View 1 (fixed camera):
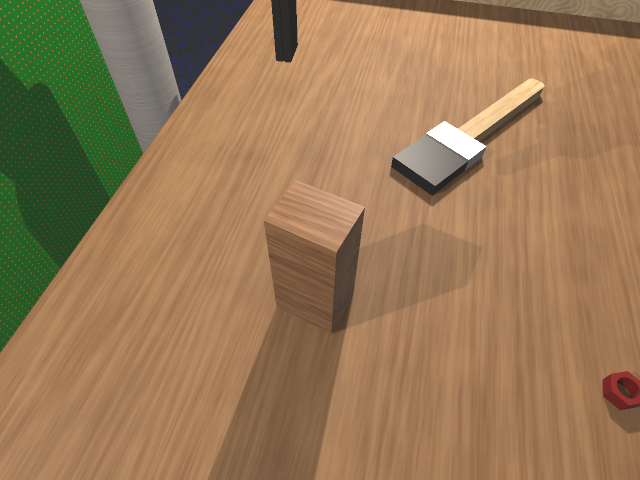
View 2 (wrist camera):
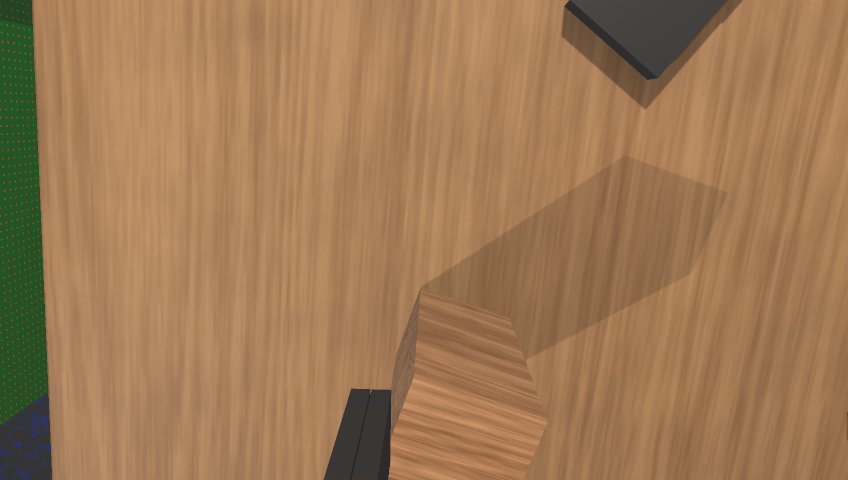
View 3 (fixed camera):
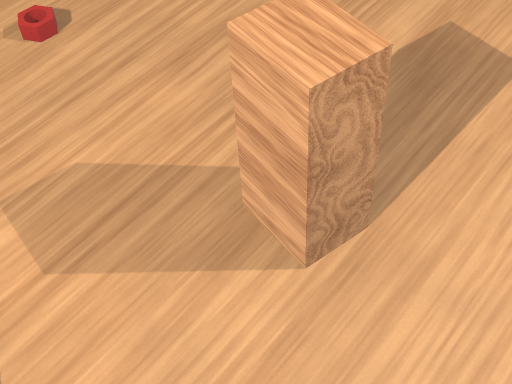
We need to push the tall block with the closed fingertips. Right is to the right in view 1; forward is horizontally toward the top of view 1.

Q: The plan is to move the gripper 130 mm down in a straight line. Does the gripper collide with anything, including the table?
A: No
